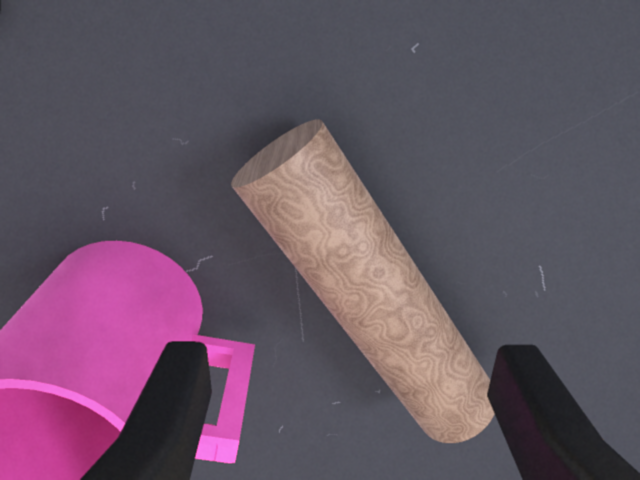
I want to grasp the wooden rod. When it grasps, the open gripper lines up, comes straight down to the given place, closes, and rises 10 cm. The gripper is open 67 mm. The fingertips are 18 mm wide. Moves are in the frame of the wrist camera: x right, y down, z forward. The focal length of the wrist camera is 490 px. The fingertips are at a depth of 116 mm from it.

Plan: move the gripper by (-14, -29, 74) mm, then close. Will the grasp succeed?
No
